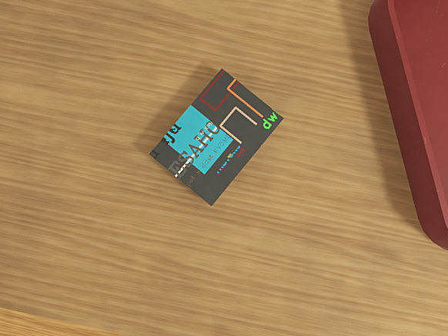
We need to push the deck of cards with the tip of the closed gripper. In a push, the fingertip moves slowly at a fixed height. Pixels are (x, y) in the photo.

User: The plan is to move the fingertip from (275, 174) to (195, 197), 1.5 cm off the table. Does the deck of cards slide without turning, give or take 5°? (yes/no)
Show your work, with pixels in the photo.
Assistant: In the photo, it goes mostly left.
The center of mass is at (217, 137).
The push's line passes below the center of mass.
Pushing left, below the center of mass, turns it clockwise.
Answer: no
